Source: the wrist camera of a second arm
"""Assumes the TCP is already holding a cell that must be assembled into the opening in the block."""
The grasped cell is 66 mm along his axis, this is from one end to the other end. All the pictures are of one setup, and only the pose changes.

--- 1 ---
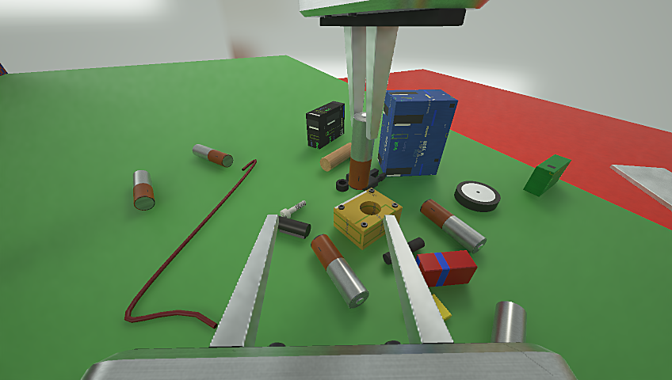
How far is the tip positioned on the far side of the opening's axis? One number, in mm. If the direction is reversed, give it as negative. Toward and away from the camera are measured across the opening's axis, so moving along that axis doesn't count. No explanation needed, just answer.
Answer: 3.0
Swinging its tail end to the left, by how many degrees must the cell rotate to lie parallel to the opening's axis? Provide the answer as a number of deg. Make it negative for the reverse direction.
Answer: 1.8
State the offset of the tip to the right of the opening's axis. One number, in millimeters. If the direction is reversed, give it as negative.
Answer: -13.6
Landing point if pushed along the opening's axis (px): (356, 204)
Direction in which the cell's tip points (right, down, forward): [-0.03, 0.76, 0.65]

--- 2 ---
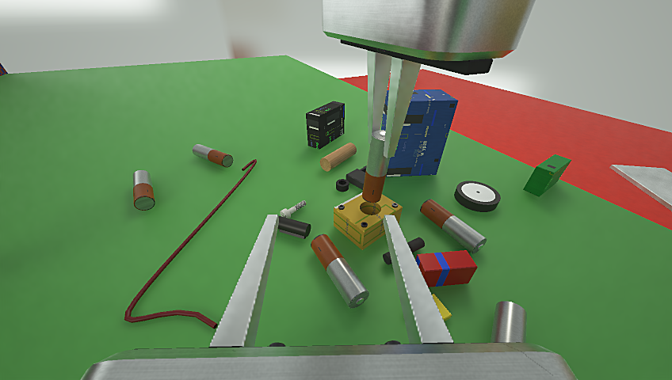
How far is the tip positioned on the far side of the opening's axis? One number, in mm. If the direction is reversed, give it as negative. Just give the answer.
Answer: 5.1
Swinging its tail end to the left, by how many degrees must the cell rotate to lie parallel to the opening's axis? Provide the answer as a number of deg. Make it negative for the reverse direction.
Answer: 3.5
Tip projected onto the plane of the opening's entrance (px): (370, 204)
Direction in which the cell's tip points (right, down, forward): [-0.06, 0.76, 0.64]

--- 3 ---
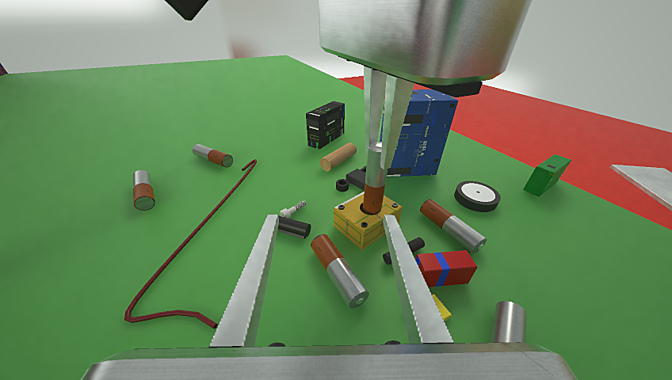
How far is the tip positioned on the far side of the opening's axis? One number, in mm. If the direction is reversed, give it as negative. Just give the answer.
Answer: 1.1
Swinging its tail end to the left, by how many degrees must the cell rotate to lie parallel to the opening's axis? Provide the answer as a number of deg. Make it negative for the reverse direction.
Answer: 0.0
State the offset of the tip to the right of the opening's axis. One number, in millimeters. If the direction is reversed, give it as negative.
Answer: 1.6
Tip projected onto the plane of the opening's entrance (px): (372, 207)
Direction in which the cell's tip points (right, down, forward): [0.00, 0.79, 0.61]

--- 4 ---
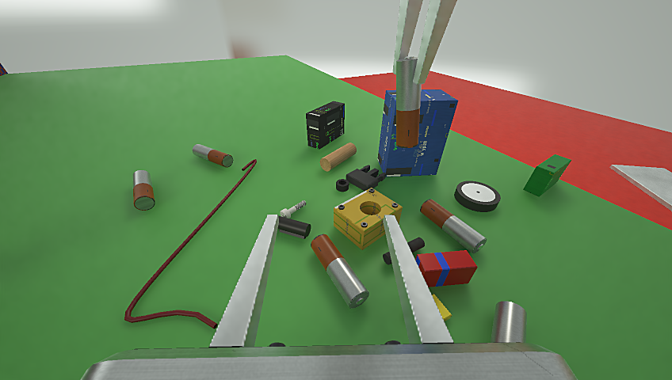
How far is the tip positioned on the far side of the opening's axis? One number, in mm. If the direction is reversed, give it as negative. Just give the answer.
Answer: 18.0
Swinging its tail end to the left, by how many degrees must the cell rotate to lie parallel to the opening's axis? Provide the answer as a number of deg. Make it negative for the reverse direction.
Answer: -8.6
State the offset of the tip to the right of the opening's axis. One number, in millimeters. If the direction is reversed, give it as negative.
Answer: 23.6
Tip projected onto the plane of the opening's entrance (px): (396, 200)
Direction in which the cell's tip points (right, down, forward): [0.12, 0.84, 0.52]

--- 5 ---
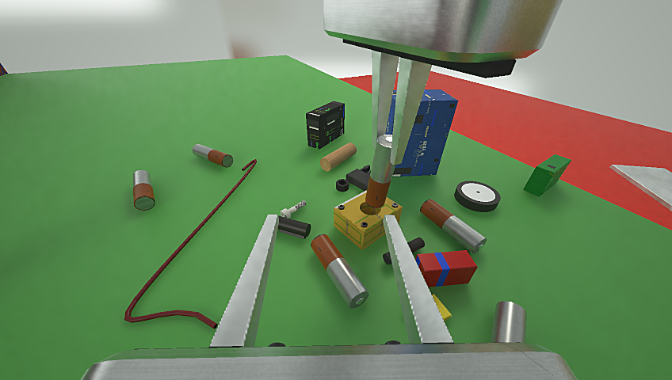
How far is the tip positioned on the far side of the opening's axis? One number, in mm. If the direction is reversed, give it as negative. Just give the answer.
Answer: -3.6
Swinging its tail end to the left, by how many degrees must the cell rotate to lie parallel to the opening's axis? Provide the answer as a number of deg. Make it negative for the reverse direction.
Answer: 4.5
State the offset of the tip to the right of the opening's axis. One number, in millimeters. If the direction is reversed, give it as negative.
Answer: 3.4
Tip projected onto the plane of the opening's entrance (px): (373, 210)
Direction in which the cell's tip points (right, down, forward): [-0.06, 0.71, 0.70]

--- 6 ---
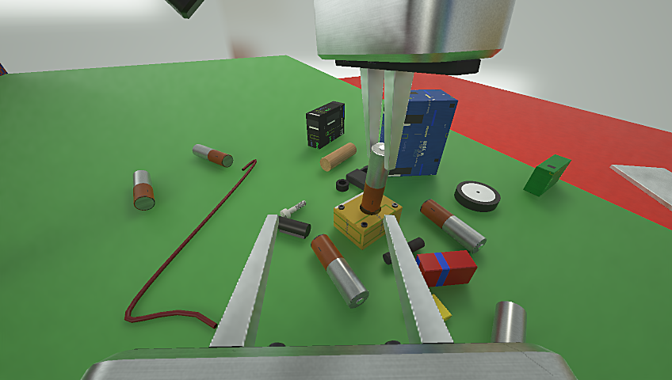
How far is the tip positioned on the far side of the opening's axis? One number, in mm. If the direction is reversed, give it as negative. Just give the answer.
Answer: 1.8
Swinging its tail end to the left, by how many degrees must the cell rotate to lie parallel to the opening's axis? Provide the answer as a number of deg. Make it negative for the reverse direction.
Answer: 4.1
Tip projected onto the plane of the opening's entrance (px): (370, 206)
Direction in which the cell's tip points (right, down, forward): [-0.06, 0.72, 0.69]

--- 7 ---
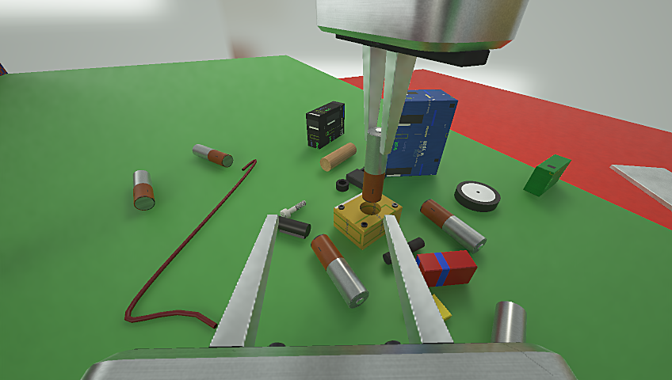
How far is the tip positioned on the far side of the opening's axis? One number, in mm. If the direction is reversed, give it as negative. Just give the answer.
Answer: 0.0
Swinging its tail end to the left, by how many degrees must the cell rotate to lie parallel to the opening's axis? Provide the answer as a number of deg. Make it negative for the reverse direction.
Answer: 0.0
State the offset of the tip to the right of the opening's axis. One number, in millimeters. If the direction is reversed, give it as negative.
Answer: 0.0
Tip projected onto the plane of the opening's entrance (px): (370, 207)
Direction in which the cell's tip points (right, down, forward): [-0.01, 0.79, 0.61]

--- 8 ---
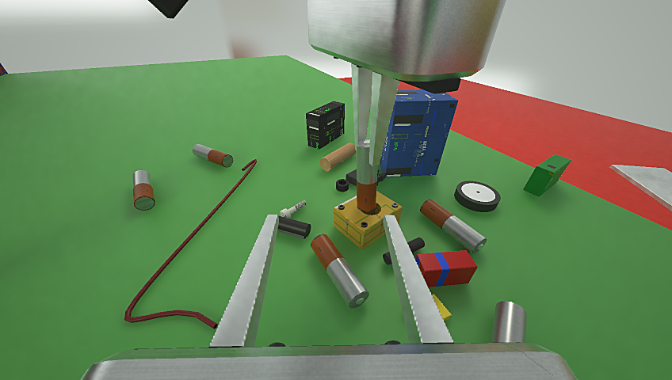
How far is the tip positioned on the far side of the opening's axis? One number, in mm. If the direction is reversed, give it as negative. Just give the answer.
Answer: 0.6
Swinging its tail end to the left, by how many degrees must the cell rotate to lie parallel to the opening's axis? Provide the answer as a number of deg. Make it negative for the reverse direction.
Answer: -3.5
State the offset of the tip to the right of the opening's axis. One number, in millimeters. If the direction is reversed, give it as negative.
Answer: -4.2
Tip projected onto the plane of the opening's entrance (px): (366, 207)
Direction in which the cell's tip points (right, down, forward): [0.05, 0.83, 0.56]
